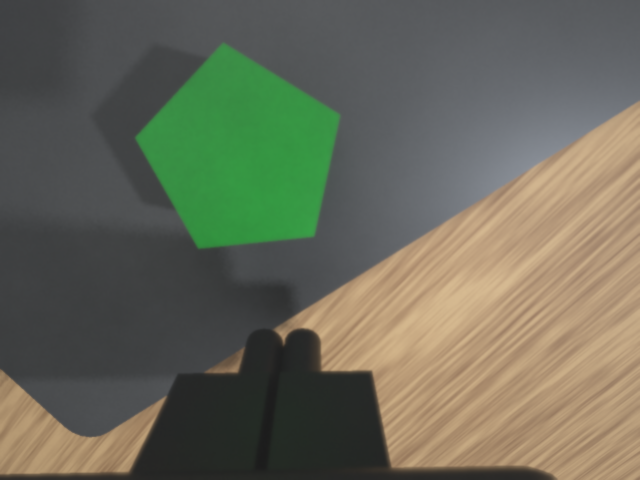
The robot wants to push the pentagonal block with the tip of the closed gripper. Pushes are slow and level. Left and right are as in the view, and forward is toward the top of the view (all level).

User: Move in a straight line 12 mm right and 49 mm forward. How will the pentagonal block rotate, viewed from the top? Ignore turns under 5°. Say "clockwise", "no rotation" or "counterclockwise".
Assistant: counterclockwise

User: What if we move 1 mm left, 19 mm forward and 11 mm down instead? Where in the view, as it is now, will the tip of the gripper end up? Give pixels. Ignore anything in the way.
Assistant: (281, 271)
